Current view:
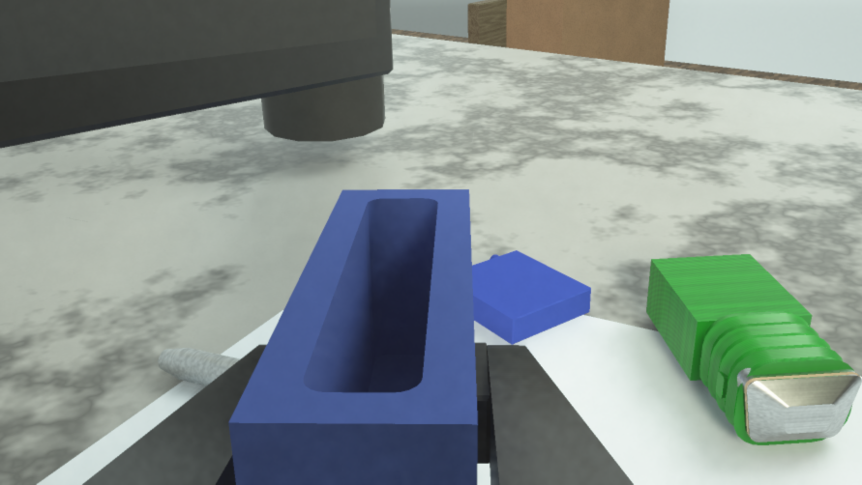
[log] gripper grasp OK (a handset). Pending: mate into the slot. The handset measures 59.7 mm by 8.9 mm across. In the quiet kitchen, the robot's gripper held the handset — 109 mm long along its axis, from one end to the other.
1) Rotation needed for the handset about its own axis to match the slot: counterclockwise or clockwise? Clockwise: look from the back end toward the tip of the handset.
counterclockwise

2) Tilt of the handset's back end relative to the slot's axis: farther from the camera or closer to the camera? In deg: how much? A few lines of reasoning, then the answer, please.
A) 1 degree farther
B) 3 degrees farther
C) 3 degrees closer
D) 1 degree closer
Tip at [209, 101]
10 mm back along its center line: [197, 3]
If it were straight, that would be at [198, 3]
The difference has a component of 0.6 px farther from the camera
At about 1.23 px/mm, that's 0.6 / 1.23 = 0.5 mm
Its back end leans asin(0.5 / 10) = 3° that way, so its tip points closer to the camera
Answer: B

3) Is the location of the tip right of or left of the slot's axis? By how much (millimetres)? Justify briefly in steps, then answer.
Tip at [209, 101], slot at [387, 268]
Gap along the axis ≈ 24.9 mm
Pushed straight in, it lands at [233, 314]
Its miss has a component of 156.8 px left
Scale that way ≈ 8.1 px/mm
Offset = 156.8 / 8.1 = 19.4 mm
Answer: left, 19.4 mm

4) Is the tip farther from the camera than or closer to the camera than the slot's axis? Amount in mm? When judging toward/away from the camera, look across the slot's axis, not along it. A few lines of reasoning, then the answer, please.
Tip at [209, 101], slot at [387, 268]
Gap along the axis ≈ 24.9 mm
Pushed straight in, it lands at [233, 314]
Its miss has a component of 33.4 px closer to the camera
Scale that way ≈ 3.19 px/mm
Offset = 33.4 / 3.19 = 10.5 mm
Answer: closer, 10.5 mm

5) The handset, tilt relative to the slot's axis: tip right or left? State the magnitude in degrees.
right, 1 degree

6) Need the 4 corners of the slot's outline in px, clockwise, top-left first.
[369, 198], [438, 198], [421, 392], [298, 392]

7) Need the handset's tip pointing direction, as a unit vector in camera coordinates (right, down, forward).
[0.03, 0.95, 0.30]
